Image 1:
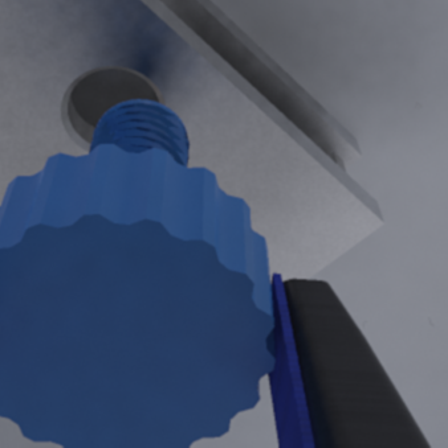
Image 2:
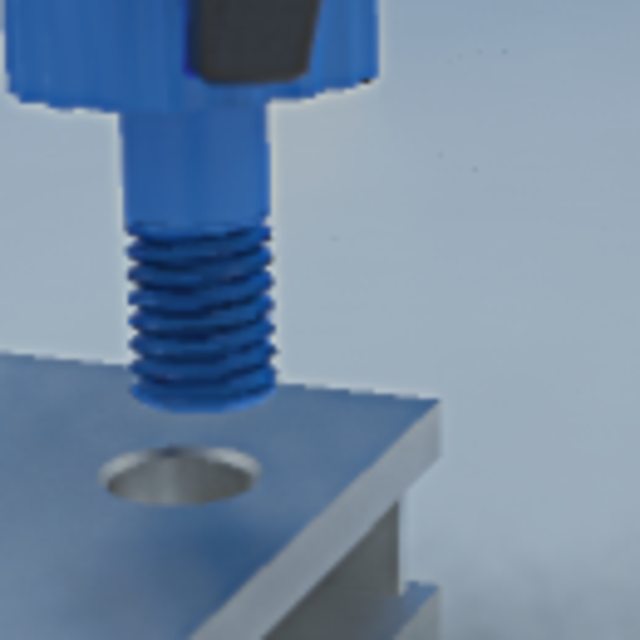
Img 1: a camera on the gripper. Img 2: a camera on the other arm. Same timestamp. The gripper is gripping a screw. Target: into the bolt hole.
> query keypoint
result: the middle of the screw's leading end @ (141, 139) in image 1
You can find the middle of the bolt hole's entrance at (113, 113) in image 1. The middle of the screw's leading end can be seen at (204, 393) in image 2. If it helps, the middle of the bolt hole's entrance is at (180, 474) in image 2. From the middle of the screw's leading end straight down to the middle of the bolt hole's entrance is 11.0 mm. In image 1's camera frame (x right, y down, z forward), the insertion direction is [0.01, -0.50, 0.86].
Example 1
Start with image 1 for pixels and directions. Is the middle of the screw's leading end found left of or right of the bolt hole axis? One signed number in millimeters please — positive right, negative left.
5.1
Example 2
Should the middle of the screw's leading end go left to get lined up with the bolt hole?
yes
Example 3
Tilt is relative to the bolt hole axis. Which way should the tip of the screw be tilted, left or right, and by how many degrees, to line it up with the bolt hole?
Left, 2 degrees
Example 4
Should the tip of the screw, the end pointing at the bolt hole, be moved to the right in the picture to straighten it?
No
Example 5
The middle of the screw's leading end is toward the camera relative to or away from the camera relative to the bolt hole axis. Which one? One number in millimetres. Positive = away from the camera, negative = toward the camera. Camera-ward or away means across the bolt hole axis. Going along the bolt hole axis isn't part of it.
-1.7
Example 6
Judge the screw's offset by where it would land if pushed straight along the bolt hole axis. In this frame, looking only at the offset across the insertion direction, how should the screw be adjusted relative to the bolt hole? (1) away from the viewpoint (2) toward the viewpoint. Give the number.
1
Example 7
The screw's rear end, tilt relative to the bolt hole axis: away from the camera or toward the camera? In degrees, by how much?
0°
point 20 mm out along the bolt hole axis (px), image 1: (106, 175)
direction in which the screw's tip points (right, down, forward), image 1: [0.05, -0.49, 0.87]
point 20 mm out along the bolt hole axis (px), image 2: (173, 303)
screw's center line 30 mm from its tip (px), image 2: (193, 119)
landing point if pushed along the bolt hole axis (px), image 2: (207, 488)
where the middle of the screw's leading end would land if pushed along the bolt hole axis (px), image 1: (143, 107)
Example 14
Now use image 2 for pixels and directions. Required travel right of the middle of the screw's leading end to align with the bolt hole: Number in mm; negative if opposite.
-2.9
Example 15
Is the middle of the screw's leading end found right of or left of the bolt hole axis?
right
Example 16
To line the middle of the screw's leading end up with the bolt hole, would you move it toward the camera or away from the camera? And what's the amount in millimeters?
away, 4.5 mm
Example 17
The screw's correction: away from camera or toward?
Away from the camera.
